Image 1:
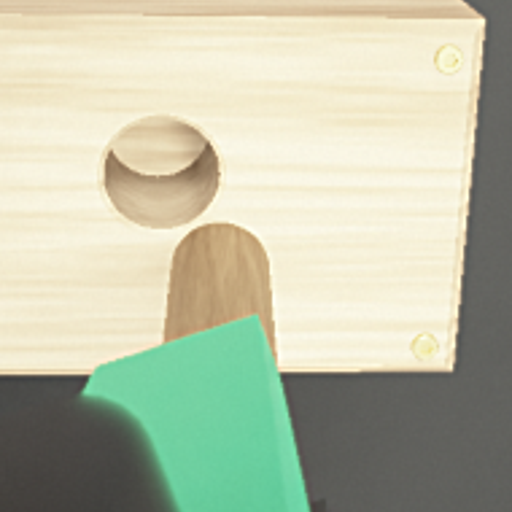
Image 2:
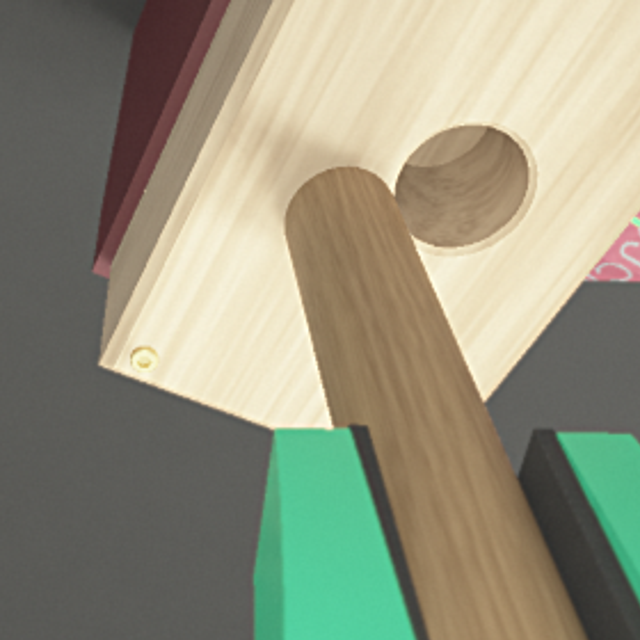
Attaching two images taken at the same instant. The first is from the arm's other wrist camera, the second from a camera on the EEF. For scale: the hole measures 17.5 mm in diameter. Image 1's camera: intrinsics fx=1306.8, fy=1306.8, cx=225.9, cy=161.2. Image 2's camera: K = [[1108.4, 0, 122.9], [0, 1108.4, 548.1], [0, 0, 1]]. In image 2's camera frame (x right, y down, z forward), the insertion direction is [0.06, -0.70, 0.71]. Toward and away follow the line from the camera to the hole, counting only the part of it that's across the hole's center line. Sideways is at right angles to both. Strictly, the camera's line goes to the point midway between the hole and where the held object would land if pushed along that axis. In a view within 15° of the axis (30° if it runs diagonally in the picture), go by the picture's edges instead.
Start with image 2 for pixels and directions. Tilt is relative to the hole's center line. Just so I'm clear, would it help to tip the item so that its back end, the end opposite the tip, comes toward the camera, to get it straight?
No

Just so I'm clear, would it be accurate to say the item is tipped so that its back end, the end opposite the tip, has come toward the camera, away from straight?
Yes
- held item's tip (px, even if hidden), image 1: (220, 266)
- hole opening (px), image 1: (162, 176)
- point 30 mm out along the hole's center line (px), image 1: (168, 254)
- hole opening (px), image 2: (461, 191)
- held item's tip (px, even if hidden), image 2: (338, 217)
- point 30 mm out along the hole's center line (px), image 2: (504, 317)
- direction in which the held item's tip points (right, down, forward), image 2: [0.00, -0.66, 0.75]
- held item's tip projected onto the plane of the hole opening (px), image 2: (337, 210)
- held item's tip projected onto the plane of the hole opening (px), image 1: (219, 261)
